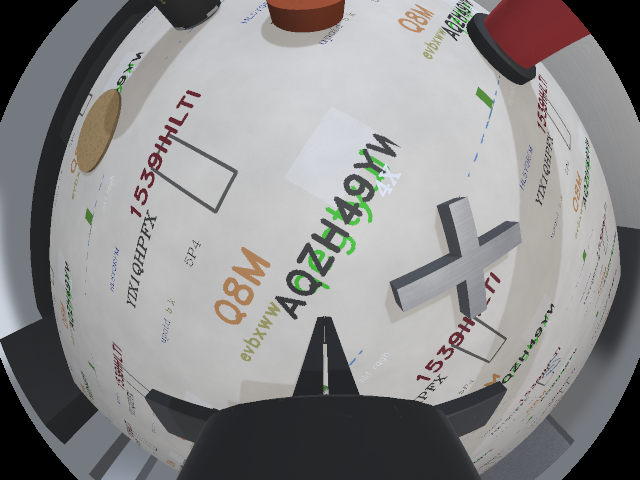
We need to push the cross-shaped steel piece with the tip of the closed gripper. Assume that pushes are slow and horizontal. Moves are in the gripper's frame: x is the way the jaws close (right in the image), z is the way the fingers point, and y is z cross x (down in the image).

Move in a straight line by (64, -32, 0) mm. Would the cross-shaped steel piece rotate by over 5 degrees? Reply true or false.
true

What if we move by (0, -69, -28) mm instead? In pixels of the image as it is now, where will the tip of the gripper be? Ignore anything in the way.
(321, 202)
